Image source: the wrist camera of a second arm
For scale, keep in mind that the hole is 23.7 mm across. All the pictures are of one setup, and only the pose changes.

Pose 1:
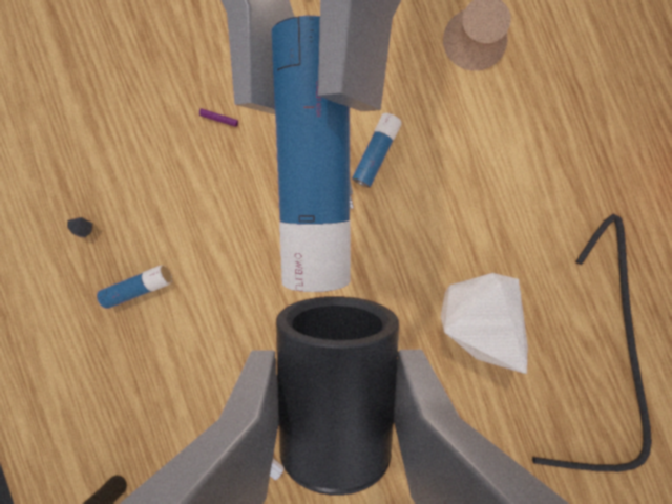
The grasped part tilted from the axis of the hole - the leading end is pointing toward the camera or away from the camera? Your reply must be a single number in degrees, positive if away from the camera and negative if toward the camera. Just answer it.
-1.9
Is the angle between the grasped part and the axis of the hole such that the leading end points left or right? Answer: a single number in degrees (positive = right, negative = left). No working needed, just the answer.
1.3
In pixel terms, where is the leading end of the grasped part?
(316, 282)
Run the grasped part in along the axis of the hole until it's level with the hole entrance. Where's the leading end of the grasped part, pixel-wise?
(316, 292)

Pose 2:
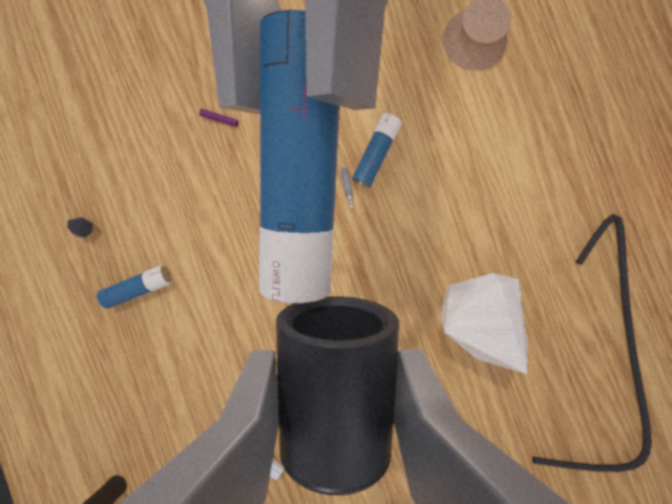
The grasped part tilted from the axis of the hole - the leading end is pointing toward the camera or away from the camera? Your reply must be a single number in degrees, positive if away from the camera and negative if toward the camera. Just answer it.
-0.1
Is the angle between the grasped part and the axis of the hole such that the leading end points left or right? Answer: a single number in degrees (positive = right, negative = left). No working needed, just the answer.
-2.2
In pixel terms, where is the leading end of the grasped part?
(295, 290)
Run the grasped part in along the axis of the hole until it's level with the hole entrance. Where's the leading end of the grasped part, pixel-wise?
(295, 298)

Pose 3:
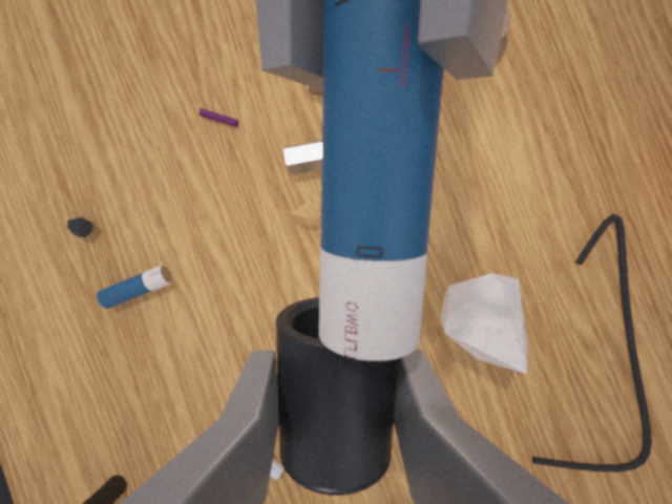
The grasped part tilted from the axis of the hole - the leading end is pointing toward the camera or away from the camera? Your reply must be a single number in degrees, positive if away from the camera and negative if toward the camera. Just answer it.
0.5
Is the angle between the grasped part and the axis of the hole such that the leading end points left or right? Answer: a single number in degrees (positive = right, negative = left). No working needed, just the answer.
-0.6
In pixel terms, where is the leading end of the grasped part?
(368, 336)
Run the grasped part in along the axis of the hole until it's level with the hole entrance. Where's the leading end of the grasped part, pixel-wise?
(367, 349)

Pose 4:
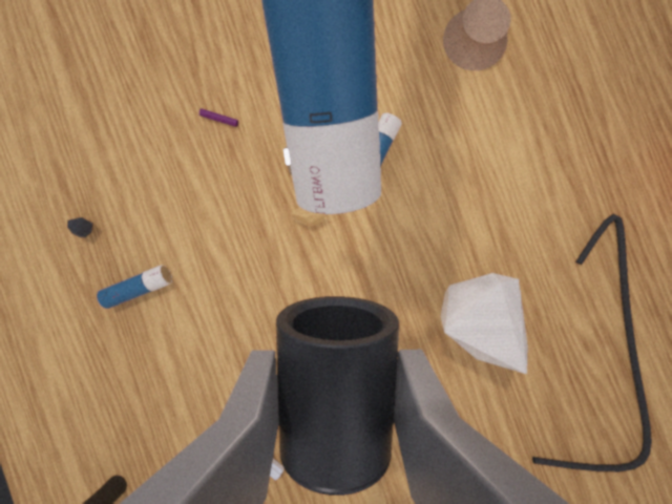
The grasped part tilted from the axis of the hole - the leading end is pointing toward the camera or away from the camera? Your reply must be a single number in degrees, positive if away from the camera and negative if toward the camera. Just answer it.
18.6
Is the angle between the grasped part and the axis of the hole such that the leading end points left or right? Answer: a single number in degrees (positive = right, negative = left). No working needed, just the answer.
6.6
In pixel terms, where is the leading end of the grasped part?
(338, 196)
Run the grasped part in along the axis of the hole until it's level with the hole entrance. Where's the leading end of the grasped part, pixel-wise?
(336, 312)

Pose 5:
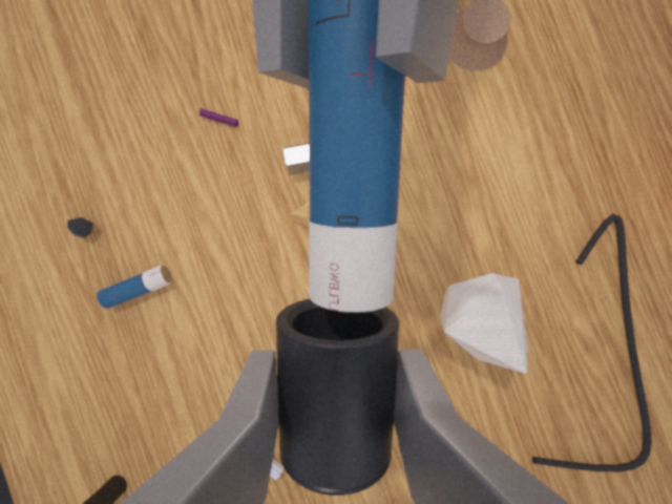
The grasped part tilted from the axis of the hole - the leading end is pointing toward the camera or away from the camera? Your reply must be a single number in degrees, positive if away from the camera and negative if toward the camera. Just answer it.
0.0
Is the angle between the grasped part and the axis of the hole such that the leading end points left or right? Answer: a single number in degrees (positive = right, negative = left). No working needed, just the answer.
0.0
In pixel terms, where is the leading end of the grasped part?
(351, 296)
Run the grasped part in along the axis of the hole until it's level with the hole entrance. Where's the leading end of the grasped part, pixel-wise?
(350, 319)

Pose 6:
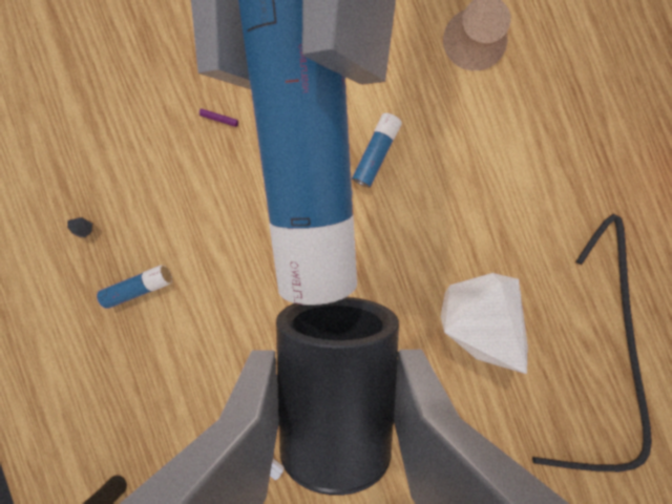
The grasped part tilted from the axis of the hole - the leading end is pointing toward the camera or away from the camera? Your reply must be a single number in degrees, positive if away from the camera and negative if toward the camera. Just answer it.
6.3
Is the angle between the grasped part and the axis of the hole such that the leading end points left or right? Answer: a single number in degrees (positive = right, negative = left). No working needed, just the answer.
4.9
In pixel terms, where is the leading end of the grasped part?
(317, 287)
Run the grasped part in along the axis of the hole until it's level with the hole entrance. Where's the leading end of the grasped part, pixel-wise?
(317, 310)

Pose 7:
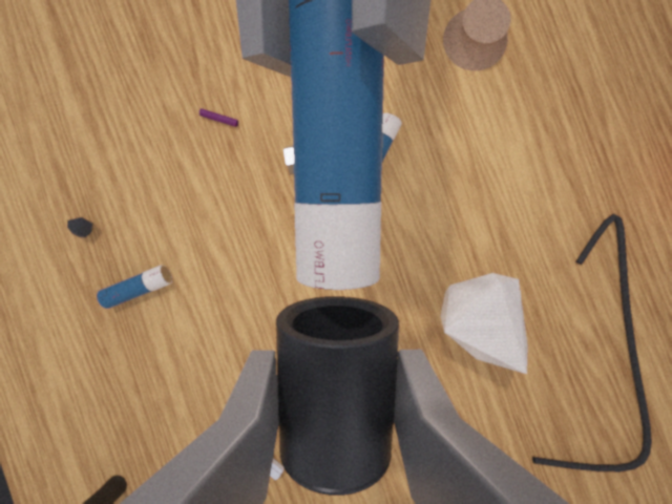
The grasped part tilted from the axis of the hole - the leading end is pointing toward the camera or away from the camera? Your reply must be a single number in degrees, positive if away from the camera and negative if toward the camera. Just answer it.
-1.9
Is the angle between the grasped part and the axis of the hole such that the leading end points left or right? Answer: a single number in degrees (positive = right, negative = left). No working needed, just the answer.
1.1
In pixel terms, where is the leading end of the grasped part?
(338, 278)
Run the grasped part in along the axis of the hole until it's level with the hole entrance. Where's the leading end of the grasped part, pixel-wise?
(337, 316)
